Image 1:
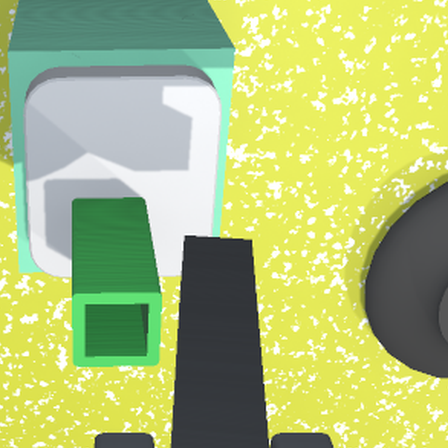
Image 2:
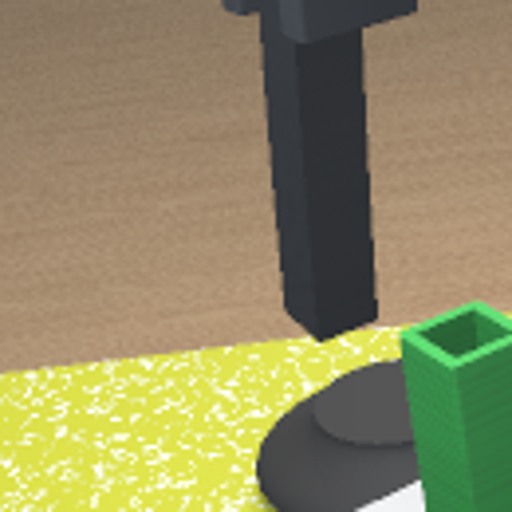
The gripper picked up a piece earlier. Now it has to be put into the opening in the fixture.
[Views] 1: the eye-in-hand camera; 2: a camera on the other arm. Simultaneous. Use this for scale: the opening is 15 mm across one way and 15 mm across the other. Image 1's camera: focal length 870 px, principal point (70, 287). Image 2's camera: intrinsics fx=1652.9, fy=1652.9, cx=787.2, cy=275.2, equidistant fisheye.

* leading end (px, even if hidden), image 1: (215, 264)
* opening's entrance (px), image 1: (116, 330)
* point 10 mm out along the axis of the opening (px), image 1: (118, 355)
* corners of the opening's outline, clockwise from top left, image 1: (84, 304), (149, 303), (147, 356), (85, 356)
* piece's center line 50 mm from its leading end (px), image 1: (216, 403)
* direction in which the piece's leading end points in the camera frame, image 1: [0.14, -0.51, 0.85]
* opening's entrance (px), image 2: (465, 333)
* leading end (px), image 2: (331, 319)
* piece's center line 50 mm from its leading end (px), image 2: (315, 108)
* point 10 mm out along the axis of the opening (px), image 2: (459, 290)
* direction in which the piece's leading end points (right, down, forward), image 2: [-0.08, 0.84, 0.54]
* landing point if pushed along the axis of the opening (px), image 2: (333, 330)
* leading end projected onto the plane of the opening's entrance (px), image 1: (213, 258)
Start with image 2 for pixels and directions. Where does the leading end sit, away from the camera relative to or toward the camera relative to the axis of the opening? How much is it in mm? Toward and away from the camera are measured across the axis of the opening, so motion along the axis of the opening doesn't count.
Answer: away, 9.6 mm
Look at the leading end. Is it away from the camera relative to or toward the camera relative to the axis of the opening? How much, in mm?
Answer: away, 9.6 mm
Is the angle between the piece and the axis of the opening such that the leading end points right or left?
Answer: left
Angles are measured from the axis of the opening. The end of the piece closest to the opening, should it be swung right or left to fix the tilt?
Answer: It should be swung right.
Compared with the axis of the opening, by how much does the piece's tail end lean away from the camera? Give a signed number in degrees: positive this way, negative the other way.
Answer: -7
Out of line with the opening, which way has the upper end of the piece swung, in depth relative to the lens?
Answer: Toward the lens
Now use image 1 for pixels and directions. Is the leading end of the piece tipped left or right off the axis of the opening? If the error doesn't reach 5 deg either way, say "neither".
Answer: right
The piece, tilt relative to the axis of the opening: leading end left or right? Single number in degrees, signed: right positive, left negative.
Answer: 8
